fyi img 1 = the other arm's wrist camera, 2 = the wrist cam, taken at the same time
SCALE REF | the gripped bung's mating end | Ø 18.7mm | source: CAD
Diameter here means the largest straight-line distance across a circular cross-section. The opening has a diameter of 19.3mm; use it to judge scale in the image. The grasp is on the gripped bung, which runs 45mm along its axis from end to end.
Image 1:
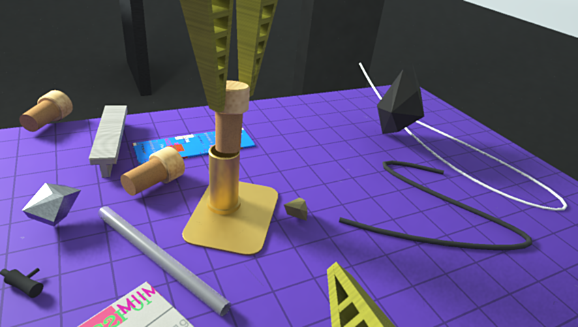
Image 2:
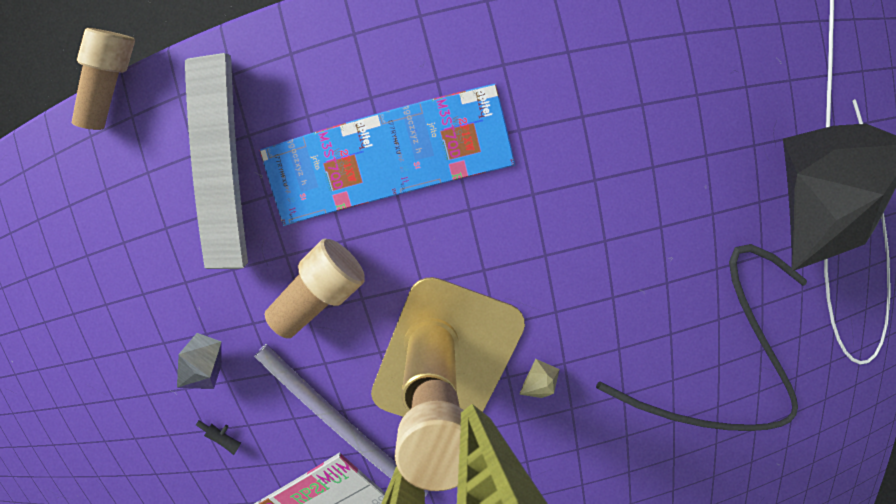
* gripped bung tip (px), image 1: (228, 148)
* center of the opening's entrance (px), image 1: (224, 150)
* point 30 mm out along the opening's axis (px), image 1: (225, 112)
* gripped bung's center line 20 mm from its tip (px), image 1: (228, 121)
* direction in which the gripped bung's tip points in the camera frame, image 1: [-0.08, 0.91, 0.41]
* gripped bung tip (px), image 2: (435, 400)
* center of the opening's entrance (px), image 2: (429, 397)
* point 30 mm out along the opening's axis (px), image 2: (427, 444)
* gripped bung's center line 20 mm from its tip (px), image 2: (436, 422)
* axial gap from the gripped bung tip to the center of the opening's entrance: 1.6 mm
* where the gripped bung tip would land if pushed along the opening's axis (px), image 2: (435, 398)
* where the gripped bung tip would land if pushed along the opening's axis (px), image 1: (228, 150)

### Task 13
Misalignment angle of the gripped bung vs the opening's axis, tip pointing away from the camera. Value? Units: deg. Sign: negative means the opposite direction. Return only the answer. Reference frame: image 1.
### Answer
-10

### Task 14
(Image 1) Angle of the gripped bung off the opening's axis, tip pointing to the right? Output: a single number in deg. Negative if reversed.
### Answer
-1

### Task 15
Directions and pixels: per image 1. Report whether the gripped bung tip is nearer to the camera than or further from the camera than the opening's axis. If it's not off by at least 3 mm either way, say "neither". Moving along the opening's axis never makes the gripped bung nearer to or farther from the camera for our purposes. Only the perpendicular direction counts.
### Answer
neither
